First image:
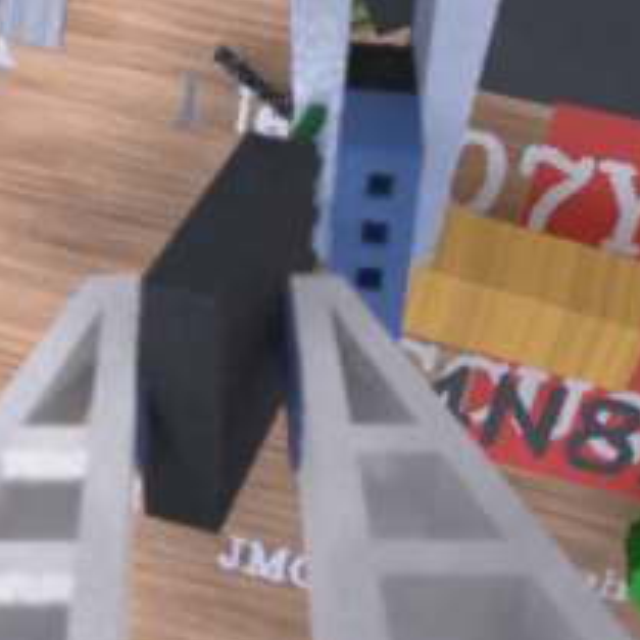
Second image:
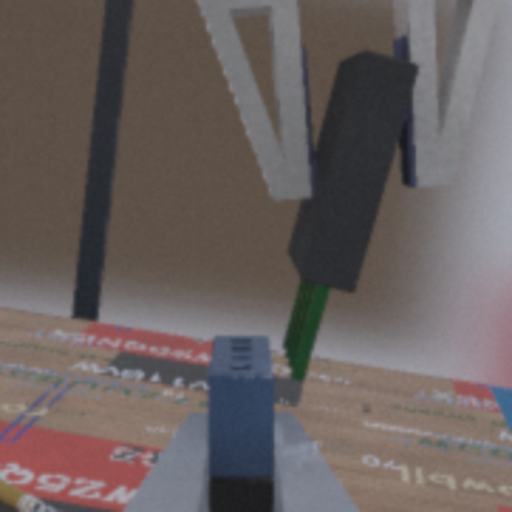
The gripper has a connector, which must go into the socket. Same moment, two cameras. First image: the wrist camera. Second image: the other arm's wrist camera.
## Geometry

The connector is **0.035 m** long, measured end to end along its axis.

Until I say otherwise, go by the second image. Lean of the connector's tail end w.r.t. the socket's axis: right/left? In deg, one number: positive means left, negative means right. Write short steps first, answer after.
Leading end at (292, 363)
30 mm back along its center line: (363, 108)
If it were straight, that would be at (294, 98)
The difference has a component of 69.4 px right
At about 8.98 px/mm, that's 69.4 / 8.98 = 7.7 mm
Its tail end leans asin(7.7 / 30) = 15° that way, so its leading end points left
=> -15
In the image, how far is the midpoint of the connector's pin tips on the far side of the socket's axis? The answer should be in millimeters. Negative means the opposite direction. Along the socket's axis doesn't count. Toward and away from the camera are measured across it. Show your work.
The second image: leading end at (292, 363), socket at (241, 352)
The first image: leading end at (314, 186), socket at (371, 257)
Let g be the gap along the axis, d the offset away from the second image's camera, and s the offset to the right in the second image
s ≈ 6.1 mm
In the second image it looks -1.2 mm out along the axis: 0.98 g + 0.21 d - 0.01 s = -1.2
In the first image it looks -6.6 mm out along the axis: 0.54 g + 0.83 d - 0.12 s = -6.6
Solving: g = 0.4 mm, d = -7.3 mm
=> -7.3
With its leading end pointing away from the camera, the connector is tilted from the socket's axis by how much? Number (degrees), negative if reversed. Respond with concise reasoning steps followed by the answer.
If it were straight, the connector would be seen about 77° from end-on
It's seen about 78° from end-on
Its tail end leans 78 - 77 = 1° away from the camera, so its leading end points toward the camera
=> -1
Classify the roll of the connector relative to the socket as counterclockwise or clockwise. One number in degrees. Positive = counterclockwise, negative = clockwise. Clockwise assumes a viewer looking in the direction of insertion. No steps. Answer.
+1
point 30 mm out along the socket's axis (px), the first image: (378, 470)
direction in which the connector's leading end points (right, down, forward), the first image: [0.33, -0.52, 0.79]
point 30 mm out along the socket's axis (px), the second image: (241, 103)
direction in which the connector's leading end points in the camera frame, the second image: [-0.26, 0.95, 0.17]
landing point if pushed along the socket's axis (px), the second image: (292, 366)
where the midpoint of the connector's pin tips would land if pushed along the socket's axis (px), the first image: (314, 184)
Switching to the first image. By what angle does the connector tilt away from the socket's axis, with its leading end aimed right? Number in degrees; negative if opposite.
+15
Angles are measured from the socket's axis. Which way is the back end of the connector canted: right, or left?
It's canted left.
